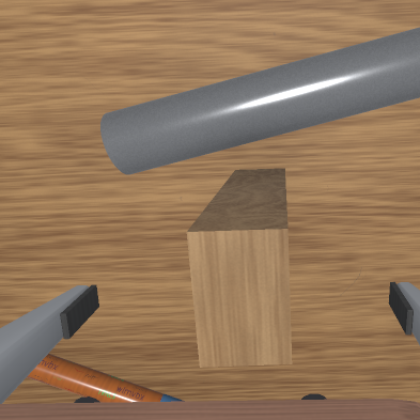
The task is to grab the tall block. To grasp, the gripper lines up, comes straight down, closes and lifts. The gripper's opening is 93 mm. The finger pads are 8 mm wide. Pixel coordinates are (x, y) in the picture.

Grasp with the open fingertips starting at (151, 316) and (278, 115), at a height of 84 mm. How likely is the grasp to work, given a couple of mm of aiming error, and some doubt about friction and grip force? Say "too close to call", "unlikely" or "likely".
unlikely
